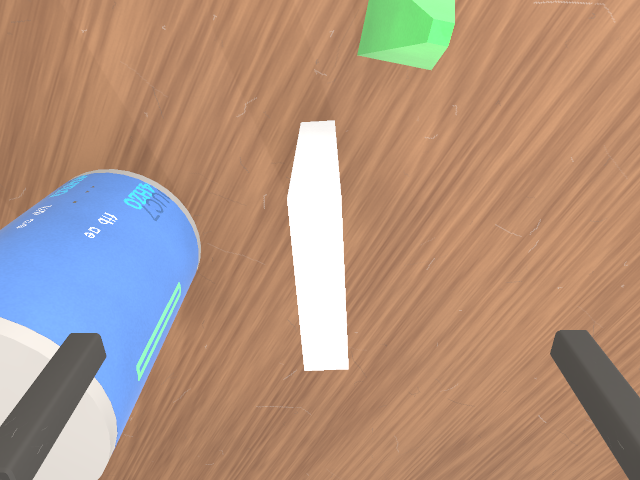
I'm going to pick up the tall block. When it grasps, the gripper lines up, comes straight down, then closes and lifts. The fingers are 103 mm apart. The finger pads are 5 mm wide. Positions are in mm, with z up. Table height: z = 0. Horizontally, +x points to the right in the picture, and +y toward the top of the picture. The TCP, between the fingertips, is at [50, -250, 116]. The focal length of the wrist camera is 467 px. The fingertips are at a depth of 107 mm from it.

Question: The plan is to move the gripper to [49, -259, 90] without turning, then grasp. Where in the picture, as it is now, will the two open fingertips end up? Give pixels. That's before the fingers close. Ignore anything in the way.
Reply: [146, 309] and [504, 307]

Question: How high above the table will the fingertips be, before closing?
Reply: 90 mm

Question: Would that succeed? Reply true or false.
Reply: false
